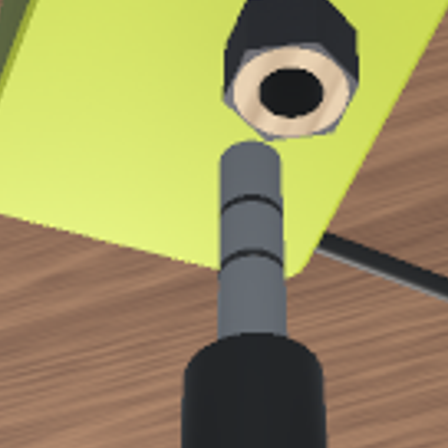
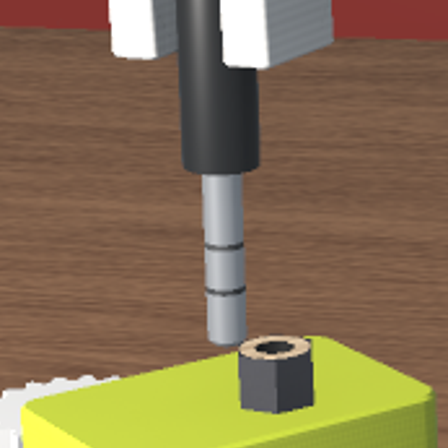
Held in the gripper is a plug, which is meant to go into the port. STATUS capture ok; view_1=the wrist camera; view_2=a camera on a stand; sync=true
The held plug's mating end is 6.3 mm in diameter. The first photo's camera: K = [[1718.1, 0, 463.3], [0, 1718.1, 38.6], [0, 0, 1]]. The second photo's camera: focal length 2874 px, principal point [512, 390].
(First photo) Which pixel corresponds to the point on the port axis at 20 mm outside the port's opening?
[291, 229]
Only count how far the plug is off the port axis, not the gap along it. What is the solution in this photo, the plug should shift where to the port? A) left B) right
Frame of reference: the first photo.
B
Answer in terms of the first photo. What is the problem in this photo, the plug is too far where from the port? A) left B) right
A
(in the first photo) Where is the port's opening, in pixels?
[291, 92]
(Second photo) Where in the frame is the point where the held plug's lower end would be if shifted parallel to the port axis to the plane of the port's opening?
[228, 355]
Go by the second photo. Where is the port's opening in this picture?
[274, 347]
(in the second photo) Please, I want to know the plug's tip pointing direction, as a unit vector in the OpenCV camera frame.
[0.00, 0.94, 0.35]
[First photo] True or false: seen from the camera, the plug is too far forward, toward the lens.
False
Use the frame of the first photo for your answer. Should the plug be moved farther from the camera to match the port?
No
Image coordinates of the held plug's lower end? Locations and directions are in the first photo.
[250, 157]
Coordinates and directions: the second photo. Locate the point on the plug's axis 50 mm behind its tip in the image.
[217, 41]
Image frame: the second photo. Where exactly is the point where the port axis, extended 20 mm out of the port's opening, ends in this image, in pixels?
[268, 230]
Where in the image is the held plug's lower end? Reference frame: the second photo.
[227, 342]
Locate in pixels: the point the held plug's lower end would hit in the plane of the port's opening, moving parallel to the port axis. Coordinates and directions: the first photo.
[250, 144]
